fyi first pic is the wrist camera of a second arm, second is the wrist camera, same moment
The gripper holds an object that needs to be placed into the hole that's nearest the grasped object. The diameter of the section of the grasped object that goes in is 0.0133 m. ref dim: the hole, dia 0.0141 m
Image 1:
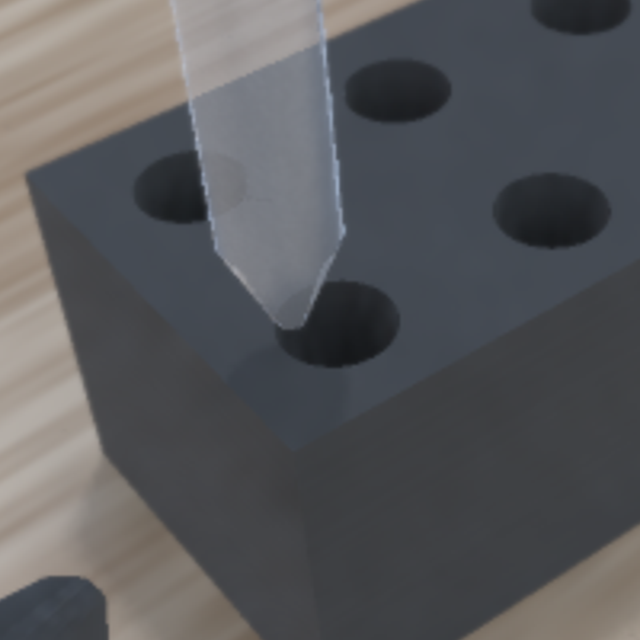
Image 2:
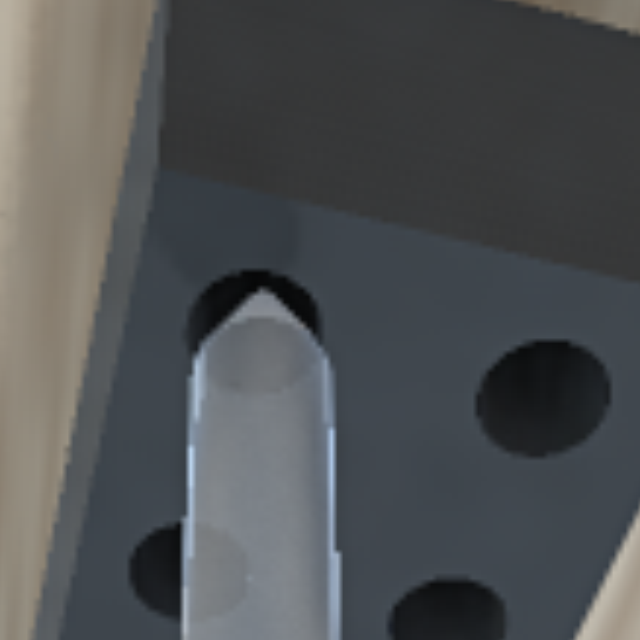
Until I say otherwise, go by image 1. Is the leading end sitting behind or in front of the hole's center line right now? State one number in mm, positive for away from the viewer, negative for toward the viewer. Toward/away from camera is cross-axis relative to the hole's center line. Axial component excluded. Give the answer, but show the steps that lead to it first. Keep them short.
Image 1: leading end at (290, 318), hole at (336, 323)
Image 2: leading end at (262, 306), hole at (254, 334)
Let g be the gap along the axis, d the offset away from image 1's camera, and s the offset to the right in image 1
s ≈ -5.0 mm
In image 1 it looks 0.9 mm out along the axis: 0.73 g + 0.68 d + 0.01 s = 0.9
In image 2 it looks 0.7 mm across the axis (right is positive): 0.73 d - 0.68 s = 0.7
Solving: g = 4.7 mm, d = -3.7 mm
=> -3.7
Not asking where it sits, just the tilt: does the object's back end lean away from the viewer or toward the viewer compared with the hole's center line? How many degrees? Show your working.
If it were straight, the object would be seen about 47° from end-on
It's seen about 47° from end-on
Its back end leans 47 - 47 = 0°
=> 0°
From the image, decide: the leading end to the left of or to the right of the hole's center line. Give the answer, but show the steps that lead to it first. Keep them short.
Leading end at (290, 318), hole at (336, 323)
Gap along the axis ≈ 4.7 mm
Pushed straight in, it lands at (294, 350)
Its miss has a component of 45.1 px to the left
Scale that way ≈ 9.05 px/mm
Offset = 45.1 / 9.05 = 5.0 mm
=> left
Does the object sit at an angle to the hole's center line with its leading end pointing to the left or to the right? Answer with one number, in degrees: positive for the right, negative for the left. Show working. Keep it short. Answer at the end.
Leading end at (290, 318)
30 mm back along its center line: (258, 84)
If it were straight, that would be at (258, 84)
The difference has a component of 0.0 px to the left
At about 10.73 px/mm, that's 0.0 / 10.73 = 0.0 mm
Its back end leans asin(0.0 / 30) = 0° that way
=> 0
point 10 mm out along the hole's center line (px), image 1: (329, 254)
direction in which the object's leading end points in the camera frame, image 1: [0.01, 0.66, 0.75]
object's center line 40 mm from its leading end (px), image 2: (260, 577)
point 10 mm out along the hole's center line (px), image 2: (254, 394)
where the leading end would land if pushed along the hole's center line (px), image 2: (262, 279)
